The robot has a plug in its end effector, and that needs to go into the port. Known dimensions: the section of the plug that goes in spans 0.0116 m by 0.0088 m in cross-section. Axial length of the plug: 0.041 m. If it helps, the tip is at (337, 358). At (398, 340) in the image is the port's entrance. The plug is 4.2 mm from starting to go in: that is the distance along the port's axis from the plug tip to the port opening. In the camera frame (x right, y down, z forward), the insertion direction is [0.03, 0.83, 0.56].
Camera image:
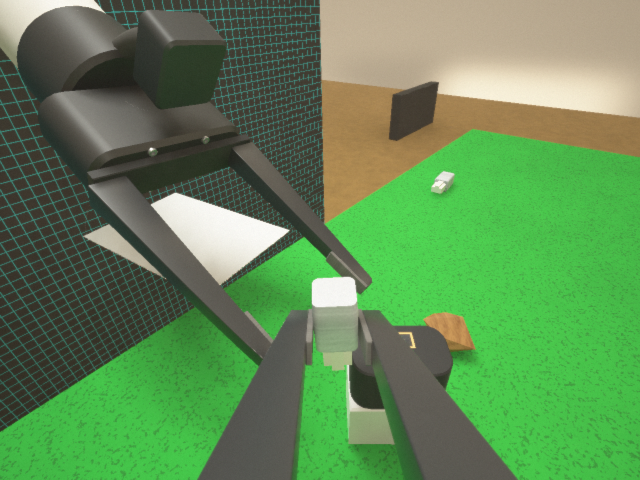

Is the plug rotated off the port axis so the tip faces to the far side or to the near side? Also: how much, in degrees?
Far side, 5 deg
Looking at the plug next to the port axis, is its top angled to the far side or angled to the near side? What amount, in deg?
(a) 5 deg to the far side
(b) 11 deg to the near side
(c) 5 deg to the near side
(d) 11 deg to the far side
c
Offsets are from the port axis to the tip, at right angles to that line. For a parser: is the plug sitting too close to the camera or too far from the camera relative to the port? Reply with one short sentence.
It is too close to the camera.
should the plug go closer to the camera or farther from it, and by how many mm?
farther from the camera, 18 mm
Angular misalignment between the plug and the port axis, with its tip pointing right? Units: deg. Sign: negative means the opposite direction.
1
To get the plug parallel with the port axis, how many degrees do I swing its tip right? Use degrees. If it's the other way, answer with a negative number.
-1
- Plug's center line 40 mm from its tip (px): (334, 294)
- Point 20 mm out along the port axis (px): (402, 308)
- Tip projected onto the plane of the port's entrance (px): (337, 364)
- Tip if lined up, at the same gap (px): (399, 334)
